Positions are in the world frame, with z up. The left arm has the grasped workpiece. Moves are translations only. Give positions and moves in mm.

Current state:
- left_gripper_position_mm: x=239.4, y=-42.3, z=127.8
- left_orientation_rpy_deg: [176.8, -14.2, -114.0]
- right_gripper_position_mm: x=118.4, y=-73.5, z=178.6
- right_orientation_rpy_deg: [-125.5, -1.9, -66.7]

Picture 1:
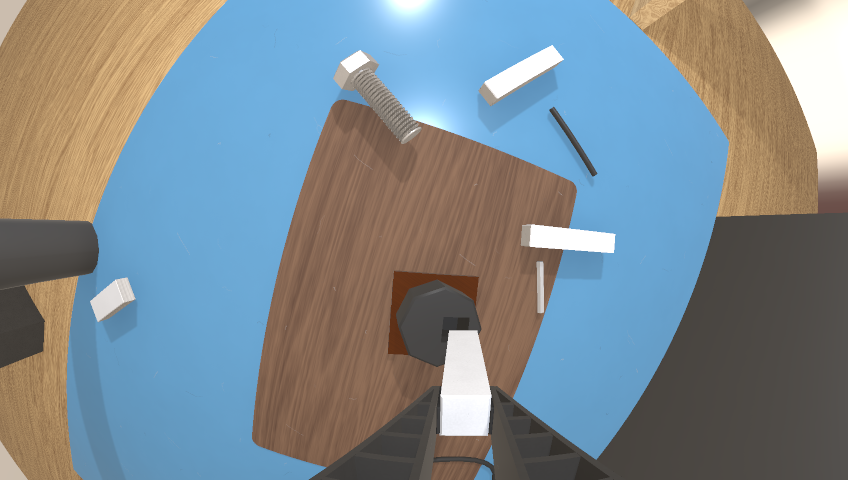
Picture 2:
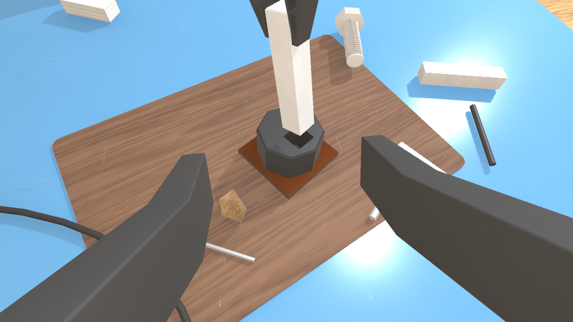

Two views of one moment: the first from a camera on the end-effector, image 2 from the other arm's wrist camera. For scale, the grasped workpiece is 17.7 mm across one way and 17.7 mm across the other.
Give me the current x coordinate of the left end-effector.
239.4 mm
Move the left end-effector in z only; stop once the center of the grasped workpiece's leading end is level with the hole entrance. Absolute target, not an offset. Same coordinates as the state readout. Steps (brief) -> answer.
Now at x=239.4, y=-42.3, z=127.8
Move by x=0.0, y=0.0, z=-18.0
x: 239.4 + 0.0 = 239.4
y: -42.3 + 0.0 = -42.3
z: 127.8 - 18.0 = 109.8
Answer: x=239.4, y=-42.3, z=109.8
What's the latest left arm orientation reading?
[176.8, -14.2, -114.0]
